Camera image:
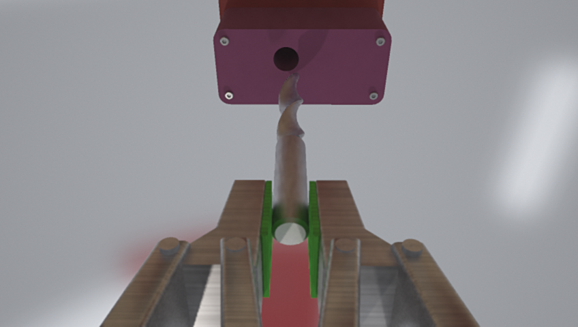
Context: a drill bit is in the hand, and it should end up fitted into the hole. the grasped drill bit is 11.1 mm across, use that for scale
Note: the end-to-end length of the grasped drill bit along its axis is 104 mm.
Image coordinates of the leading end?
[290, 81]

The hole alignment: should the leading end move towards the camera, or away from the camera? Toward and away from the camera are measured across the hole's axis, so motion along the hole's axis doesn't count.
Towards

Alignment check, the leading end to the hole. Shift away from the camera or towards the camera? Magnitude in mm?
Towards, 8.1 mm

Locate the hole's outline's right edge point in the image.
[298, 59]

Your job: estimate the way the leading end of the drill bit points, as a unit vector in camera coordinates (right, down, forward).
[0.01, -0.58, 0.81]

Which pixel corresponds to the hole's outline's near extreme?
[286, 46]

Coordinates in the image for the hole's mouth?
[286, 59]

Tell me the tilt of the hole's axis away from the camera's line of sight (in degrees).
22 degrees

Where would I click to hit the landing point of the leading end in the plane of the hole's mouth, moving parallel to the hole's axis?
[290, 74]

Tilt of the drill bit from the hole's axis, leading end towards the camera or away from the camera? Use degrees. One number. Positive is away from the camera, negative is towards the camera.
0

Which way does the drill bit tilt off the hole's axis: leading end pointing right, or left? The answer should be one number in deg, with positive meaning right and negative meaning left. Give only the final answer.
0

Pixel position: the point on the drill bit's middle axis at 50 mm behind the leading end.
[290, 136]

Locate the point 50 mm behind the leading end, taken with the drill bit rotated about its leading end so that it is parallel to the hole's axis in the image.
[290, 136]
